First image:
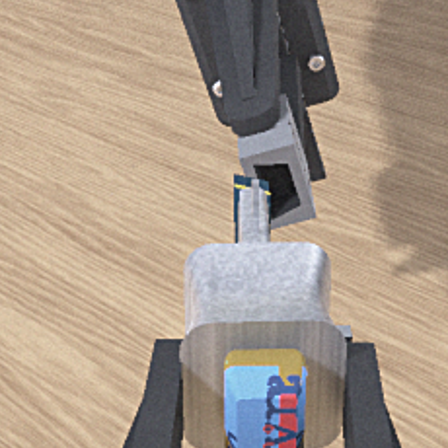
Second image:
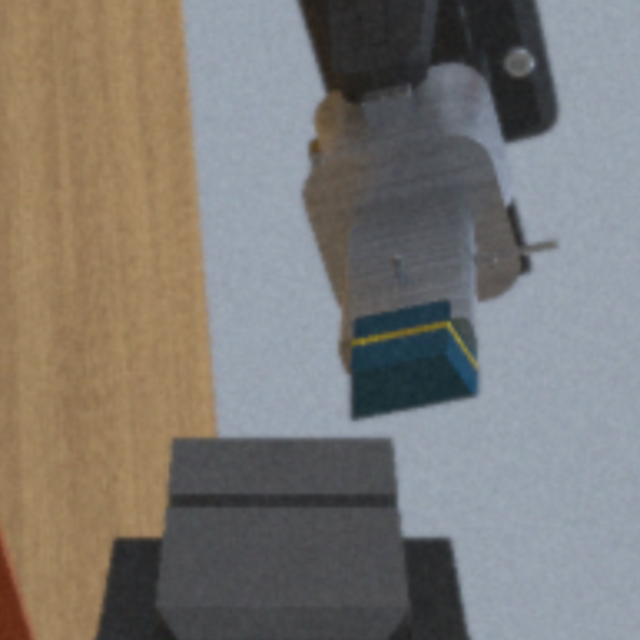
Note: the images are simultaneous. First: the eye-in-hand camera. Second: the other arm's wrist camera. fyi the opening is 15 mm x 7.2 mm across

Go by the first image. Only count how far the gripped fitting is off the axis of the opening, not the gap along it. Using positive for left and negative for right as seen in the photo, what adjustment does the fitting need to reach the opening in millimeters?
-6 mm
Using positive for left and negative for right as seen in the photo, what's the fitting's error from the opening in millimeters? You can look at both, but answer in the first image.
+6 mm
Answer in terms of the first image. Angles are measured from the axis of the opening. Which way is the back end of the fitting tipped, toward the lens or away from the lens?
Toward the lens
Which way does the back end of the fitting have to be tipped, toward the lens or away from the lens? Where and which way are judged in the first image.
Away from the lens
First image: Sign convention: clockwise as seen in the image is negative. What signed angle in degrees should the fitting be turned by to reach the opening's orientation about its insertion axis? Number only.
17
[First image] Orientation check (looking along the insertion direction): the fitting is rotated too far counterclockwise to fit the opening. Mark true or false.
False
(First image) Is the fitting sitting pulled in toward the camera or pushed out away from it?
Pulled in toward the camera, 12 mm.
